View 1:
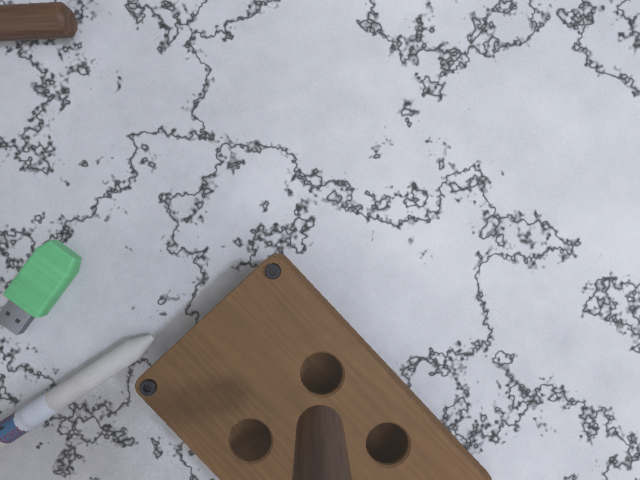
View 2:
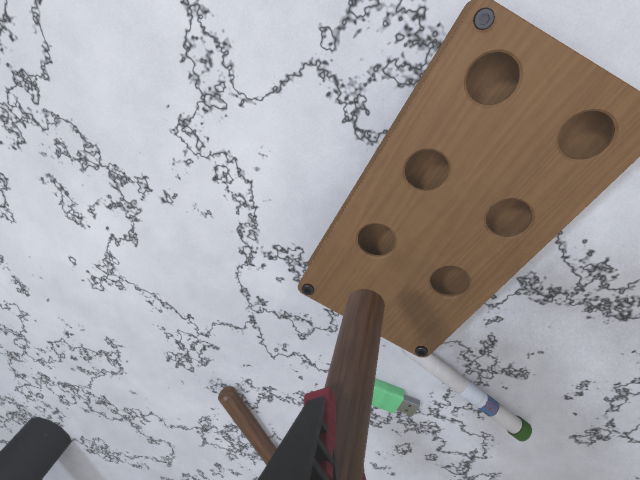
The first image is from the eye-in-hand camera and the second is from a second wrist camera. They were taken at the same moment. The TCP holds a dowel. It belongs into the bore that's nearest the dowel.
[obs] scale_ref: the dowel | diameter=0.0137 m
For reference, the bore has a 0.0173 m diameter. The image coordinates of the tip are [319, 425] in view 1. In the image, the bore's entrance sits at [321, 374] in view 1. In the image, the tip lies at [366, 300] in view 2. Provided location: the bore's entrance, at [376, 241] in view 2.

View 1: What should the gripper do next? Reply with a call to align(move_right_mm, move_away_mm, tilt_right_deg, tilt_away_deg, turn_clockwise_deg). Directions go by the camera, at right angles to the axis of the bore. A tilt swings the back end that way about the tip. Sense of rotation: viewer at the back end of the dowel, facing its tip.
align(1.1, -0.2, 0, 0, 0)
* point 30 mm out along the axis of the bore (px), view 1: [322, 407]
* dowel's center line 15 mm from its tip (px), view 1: [320, 453]
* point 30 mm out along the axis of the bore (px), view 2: [368, 280]
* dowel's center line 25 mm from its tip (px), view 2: [356, 350]
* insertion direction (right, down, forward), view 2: [0.22, -0.50, 0.84]
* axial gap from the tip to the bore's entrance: 41 mm
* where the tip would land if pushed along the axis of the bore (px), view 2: [377, 243]
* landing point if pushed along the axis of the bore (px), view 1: [318, 375]
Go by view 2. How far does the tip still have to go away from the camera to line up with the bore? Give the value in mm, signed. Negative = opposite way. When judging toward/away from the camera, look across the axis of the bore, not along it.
-1
